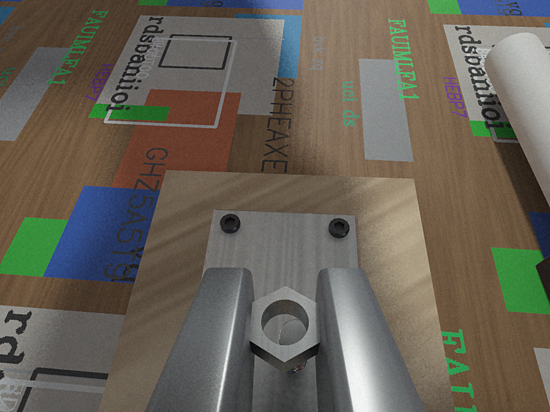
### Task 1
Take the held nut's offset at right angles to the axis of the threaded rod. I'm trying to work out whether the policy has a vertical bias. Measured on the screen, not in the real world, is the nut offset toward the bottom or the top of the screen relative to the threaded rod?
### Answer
Bottom
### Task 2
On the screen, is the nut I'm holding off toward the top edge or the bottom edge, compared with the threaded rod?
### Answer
bottom
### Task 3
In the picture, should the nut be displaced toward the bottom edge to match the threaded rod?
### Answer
No
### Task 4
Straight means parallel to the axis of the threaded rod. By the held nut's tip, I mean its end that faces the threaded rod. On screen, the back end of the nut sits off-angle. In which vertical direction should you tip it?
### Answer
Down
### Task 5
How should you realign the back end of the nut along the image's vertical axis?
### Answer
Tilt it down
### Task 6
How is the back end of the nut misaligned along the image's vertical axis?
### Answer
Tilted up
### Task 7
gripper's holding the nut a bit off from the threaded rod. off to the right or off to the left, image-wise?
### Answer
to the left
